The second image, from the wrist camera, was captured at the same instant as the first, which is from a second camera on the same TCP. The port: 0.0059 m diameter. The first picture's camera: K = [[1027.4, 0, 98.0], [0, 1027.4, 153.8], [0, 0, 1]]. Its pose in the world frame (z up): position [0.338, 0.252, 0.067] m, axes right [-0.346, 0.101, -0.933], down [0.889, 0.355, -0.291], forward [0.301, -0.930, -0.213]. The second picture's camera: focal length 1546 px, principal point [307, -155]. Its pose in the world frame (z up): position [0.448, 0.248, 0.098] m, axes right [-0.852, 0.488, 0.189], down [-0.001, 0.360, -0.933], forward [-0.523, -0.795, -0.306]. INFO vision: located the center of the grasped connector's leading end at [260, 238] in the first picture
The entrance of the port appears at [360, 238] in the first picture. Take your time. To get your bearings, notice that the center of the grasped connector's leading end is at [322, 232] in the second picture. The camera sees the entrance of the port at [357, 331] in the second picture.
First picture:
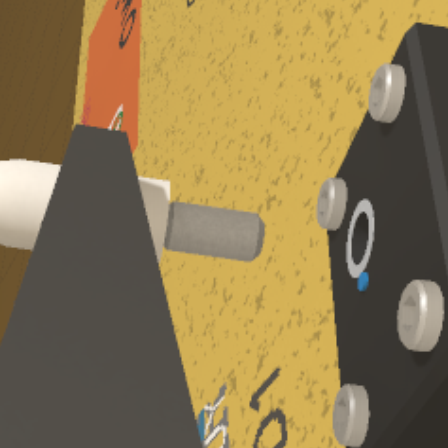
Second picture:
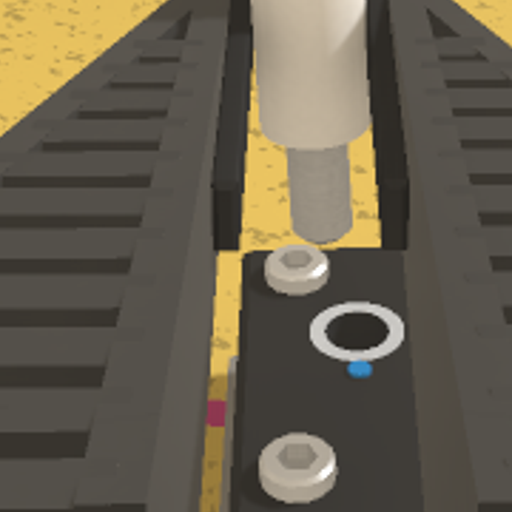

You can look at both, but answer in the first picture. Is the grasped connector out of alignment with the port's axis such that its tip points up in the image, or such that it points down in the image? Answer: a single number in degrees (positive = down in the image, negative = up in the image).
0
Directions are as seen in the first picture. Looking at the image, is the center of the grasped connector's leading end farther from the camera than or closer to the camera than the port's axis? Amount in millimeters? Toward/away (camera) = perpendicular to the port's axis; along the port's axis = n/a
Farther, 2.3 mm
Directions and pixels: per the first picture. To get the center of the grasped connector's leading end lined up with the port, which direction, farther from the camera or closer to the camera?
Closer
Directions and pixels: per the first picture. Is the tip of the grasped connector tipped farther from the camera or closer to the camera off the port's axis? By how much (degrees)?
Closer, 2°
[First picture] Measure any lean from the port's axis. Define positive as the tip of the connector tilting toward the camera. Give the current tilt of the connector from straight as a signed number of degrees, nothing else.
2
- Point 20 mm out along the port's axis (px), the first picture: [180, 211]
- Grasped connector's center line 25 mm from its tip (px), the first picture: [37, 206]
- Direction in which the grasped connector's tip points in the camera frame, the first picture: [0.99, 0.14, 0.02]
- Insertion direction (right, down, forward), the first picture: [0.99, 0.15, 0.05]
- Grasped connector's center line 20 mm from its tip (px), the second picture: [309, 27]
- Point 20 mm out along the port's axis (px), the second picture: [351, 136]
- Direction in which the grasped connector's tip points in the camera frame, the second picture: [0.06, 0.95, 0.30]
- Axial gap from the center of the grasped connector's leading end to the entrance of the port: 10.4 mm
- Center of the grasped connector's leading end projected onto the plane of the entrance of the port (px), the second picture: [326, 331]
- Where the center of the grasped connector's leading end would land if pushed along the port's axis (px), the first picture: [351, 252]
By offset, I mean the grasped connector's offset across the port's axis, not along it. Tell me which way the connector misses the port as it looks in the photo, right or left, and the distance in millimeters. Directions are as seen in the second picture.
Left, 2.8 millimeters
